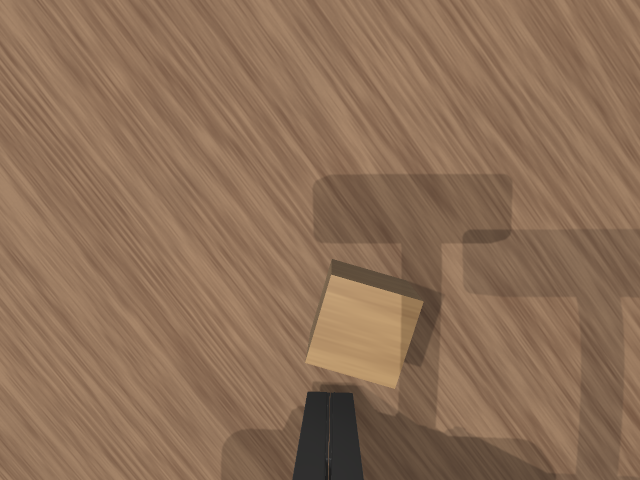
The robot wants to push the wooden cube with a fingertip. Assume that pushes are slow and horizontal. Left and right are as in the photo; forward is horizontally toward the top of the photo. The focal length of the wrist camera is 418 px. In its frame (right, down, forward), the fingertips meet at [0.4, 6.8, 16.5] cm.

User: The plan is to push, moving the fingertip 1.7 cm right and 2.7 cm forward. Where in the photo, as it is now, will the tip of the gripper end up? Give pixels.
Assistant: [375, 347]

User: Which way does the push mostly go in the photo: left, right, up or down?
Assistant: up

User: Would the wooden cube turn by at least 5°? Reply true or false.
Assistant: true
